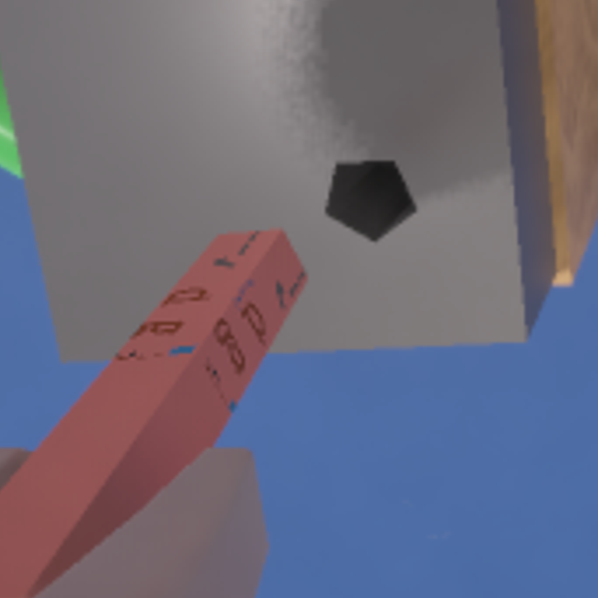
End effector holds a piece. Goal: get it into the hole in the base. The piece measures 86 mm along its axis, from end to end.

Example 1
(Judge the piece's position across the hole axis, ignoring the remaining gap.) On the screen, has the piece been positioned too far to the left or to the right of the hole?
It has been positioned too far to the left.
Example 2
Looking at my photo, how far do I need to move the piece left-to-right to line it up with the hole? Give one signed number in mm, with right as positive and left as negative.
+4.8 mm
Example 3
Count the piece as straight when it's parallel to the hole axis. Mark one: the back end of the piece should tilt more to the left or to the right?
left
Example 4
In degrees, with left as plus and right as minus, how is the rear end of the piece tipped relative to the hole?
-9°
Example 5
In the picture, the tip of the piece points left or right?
left
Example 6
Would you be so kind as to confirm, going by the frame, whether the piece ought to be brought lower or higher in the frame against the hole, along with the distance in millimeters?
Lower, 1.4 mm
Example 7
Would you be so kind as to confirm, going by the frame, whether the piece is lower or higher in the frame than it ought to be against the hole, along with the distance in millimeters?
Higher, 1.4 mm
